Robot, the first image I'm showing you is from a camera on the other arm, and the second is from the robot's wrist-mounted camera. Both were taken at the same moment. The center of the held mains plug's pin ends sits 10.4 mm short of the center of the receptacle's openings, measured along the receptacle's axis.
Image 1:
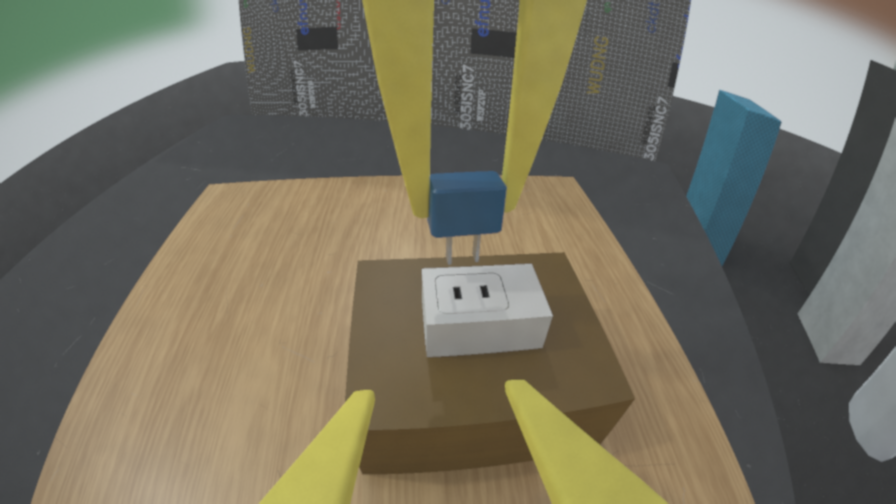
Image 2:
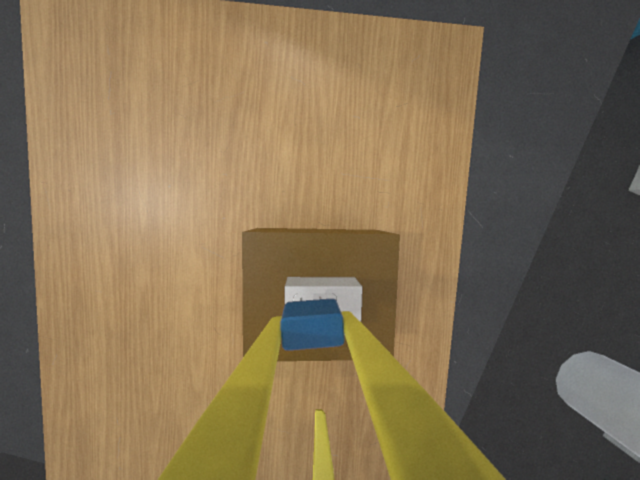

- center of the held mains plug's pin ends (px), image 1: (461, 259)
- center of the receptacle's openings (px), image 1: (471, 292)
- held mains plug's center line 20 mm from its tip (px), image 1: (464, 222)
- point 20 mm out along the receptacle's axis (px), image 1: (474, 258)
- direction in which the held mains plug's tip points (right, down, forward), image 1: [-0.03, 0.81, 0.58]
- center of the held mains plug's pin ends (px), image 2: (310, 301)
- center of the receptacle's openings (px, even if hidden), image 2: (314, 310)
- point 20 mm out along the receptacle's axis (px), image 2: (316, 324)
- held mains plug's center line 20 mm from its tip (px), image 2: (311, 314)
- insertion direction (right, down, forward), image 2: [-0.05, -0.08, 1.00]
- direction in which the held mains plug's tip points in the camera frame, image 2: [-0.05, -0.06, 1.00]
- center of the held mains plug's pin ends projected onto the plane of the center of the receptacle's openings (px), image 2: (310, 295)
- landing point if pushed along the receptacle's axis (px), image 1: (460, 276)
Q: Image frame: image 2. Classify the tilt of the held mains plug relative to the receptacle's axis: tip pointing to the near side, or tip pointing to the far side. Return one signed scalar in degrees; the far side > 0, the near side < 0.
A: +1
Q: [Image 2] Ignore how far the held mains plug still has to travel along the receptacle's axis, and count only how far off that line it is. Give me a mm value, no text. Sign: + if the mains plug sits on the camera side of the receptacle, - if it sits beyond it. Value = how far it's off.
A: 11.5
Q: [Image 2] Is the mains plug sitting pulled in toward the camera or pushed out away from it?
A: Pulled in toward the camera, 11.5 mm.
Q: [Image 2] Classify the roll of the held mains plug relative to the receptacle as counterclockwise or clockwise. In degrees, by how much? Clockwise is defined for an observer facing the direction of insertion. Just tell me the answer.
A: counterclockwise, 4°
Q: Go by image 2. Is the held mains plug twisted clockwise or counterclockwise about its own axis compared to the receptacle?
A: counterclockwise
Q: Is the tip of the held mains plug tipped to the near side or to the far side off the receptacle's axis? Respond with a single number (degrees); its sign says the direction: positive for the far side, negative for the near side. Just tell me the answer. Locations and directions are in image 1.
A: -1
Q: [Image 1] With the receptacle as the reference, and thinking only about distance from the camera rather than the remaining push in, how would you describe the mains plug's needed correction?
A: Closer to the camera
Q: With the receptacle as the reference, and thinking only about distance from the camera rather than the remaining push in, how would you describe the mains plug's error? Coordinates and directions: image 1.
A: Further from the camera than the target
